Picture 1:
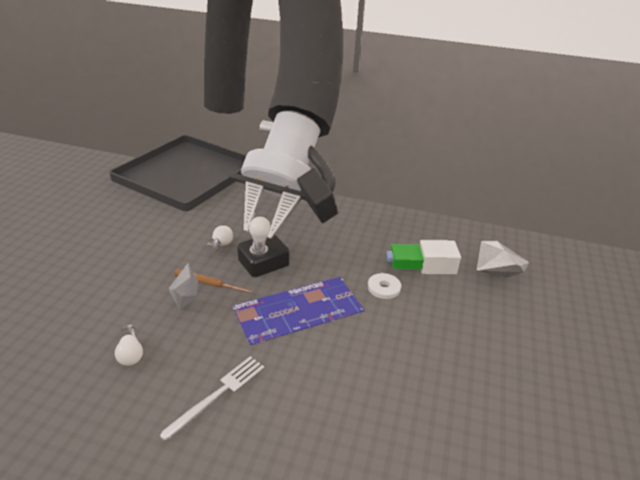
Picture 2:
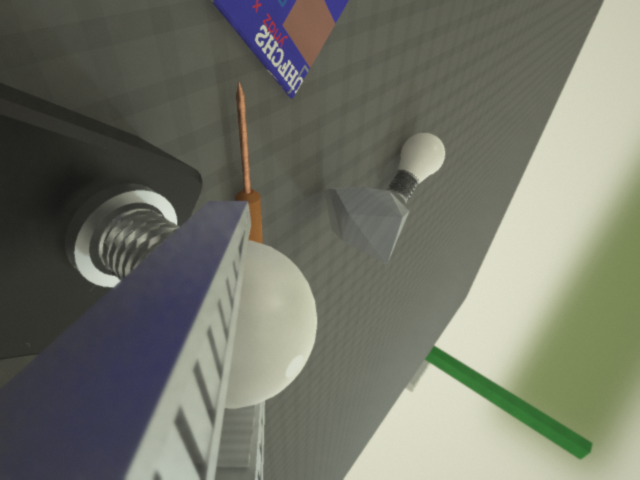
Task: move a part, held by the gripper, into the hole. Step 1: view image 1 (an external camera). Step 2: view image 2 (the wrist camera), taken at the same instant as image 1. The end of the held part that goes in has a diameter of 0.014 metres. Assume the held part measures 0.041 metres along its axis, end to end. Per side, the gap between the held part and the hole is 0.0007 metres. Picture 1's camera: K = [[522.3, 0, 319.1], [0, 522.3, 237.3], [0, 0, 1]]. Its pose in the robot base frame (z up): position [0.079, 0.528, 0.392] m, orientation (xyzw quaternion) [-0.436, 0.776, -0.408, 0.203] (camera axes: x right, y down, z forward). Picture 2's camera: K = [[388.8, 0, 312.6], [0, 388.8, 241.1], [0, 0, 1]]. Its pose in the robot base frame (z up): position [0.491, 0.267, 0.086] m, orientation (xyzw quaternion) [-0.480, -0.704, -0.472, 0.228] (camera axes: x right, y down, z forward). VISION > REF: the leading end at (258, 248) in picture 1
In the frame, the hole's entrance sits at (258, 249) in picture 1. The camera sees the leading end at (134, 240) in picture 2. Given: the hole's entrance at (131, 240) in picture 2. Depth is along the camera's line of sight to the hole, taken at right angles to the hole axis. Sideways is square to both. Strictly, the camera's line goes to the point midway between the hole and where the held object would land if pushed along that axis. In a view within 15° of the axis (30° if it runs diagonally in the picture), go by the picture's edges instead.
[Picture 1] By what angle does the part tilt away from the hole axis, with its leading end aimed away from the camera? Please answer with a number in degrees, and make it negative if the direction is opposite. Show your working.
If it were straight, the part would be seen about 53° from end-on
It's seen about 53° from end-on
Its tail end leans 53 - 53 = 0°
Answer: 0
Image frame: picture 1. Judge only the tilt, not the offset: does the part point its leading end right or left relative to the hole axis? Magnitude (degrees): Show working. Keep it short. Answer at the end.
Leading end at (258, 248)
30 mm back along its center line: (260, 227)
If it were straight, that would be at (258, 227)
The difference has a component of 2.1 px right
At about 0.9 px/mm, that's 2.1 / 0.9 = 2.3 mm
Its tail end leans asin(2.3 / 30) = 4° that way, so its leading end points left
Answer: Left, 4°
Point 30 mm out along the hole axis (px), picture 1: (258, 227)
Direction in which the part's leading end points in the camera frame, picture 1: [-0.12, 0.81, 0.57]
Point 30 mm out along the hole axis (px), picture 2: (241, 326)
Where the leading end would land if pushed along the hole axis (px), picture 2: (132, 239)
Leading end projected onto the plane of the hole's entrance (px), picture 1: (258, 249)
